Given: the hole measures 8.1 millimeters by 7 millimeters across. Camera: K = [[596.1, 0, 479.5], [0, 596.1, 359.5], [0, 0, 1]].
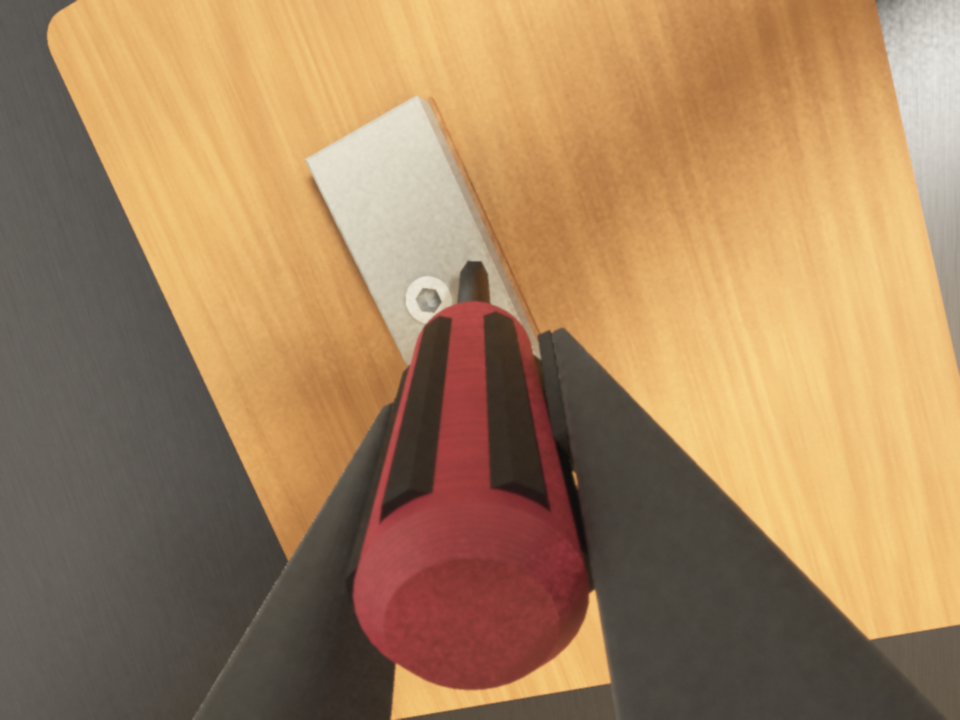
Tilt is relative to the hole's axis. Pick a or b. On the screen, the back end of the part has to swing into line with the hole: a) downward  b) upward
b
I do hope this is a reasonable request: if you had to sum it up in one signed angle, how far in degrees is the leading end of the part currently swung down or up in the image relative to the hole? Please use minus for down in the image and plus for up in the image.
+8°
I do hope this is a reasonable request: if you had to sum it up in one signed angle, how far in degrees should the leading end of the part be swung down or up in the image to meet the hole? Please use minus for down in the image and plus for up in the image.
-8°
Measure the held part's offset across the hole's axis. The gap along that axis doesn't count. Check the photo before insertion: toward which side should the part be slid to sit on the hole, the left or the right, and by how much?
The left, 15.7 mm
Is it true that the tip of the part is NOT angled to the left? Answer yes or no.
no
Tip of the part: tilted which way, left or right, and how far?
11° to the left
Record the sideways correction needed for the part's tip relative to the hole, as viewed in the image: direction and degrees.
Right, 11°
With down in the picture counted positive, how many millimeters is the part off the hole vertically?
-9.6 mm
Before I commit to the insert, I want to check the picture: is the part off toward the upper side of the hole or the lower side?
It's off toward the upper side in the picture.
